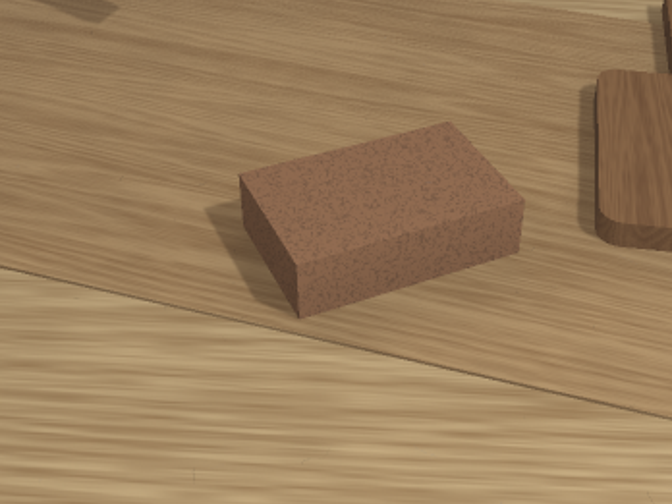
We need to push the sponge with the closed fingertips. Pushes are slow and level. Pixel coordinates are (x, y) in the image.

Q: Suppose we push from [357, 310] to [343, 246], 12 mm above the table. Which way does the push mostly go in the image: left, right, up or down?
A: up

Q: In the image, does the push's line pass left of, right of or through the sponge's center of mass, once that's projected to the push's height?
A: Left of it

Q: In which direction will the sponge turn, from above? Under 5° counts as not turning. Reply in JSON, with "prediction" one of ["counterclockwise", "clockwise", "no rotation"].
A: {"prediction": "clockwise"}
